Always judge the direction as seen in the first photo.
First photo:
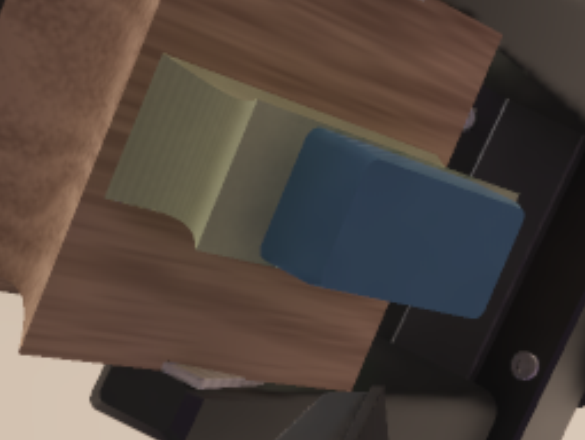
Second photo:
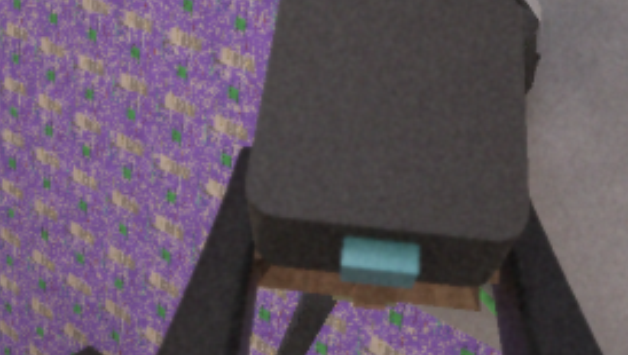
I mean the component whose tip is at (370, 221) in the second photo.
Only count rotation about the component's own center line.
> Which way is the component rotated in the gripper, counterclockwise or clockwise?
counterclockwise

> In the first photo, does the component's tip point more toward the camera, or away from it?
toward

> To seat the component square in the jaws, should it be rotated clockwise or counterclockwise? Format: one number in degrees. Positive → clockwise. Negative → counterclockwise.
3.9
